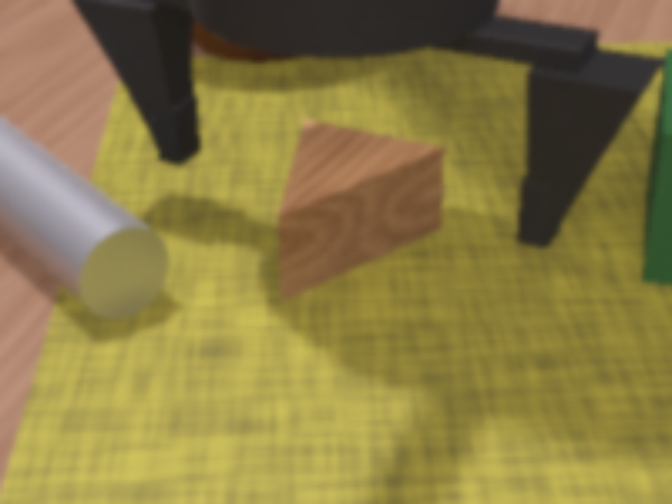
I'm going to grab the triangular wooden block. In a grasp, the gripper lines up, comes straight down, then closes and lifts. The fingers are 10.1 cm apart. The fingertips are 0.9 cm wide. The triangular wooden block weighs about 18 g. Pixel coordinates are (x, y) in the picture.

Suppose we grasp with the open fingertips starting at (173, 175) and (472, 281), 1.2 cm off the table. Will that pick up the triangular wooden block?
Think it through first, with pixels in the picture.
Way in: clear.
The fingers overlap it by 1.4 cm from their tips.
Width at the pads: 2.0 cm
Once gripped, the pads press on it about 20° from head-on.
Weight: about 18 g
Center of mass: (344, 200), 1.5 cm horizontally from the middle of where it's gripped
The pads can hold that.
Answer: Yes
